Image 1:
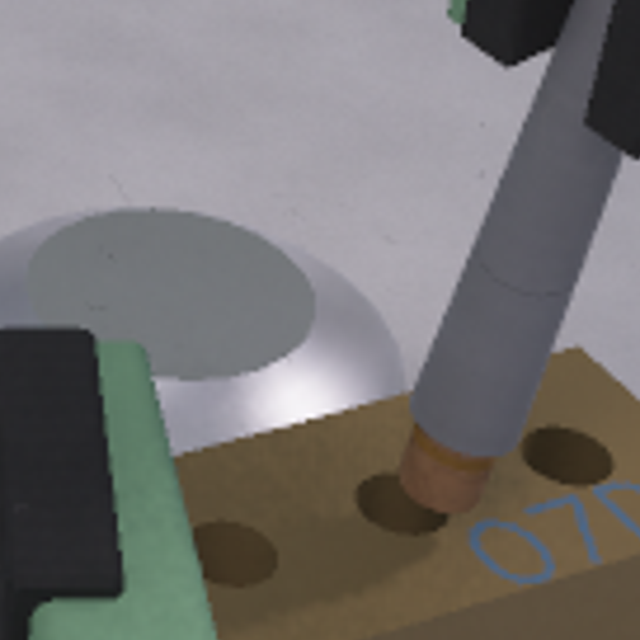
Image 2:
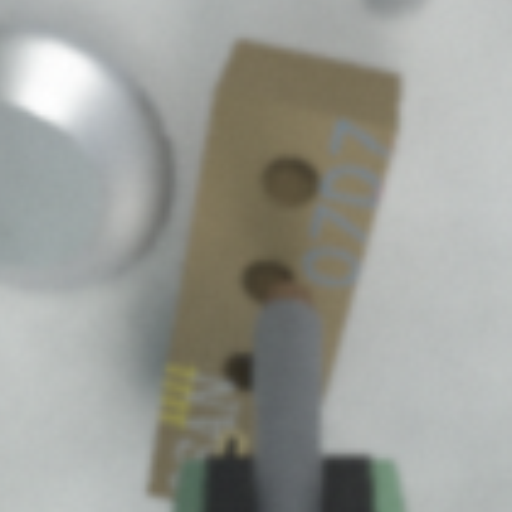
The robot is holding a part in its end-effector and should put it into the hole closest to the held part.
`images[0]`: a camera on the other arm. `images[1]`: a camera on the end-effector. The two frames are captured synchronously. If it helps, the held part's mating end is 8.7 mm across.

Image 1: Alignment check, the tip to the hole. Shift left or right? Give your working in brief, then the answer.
Tip at (438, 485), hole at (402, 503)
Gap along the axis ≈ 5.6 mm
Pushed straight in, it lands at (431, 527)
Its miss has a component of 32.1 px right
Scale that way ≈ 9.93 px/mm
Offset = 32.1 / 9.93 = 3.2 mm
Answer: left
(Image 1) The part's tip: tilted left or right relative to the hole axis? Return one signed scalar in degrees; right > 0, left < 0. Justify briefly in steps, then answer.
Tip at (438, 485)
30 mm back along its center line: (527, 257)
If it were straight, that would be at (476, 246)
The difference has a component of 52.2 px right
At about 10.71 px/mm, that's 52.2 / 10.71 = 4.9 mm
Its rear end leans asin(4.9 / 30) = 9° that way, so its tip points left
Answer: -9
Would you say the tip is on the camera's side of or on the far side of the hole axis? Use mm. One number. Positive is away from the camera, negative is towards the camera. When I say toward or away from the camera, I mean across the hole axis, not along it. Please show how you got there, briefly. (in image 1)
Image 1: tip at (438, 485), hole at (402, 503)
Image 2: tip at (288, 302), hole at (268, 282)
Let g be the gap along the axis, d the offset away from image 1's camera, and s the offset to the right in image 1
s ≈ 3.2 mm
In image 1 it looks 2.6 mm out along the axis: 0.77 g + 0.63 d = 2.6
In image 2 it looks 2.6 mm out along the axis: 0.57 g - 0.53 d - 0.63 s = 2.6
Solving: g = 5.6 mm, d = -2.7 mm
Answer: -2.7
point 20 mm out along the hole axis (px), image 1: (425, 351)
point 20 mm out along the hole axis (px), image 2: (252, 349)
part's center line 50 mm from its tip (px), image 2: (288, 476)
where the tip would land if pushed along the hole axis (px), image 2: (292, 284)
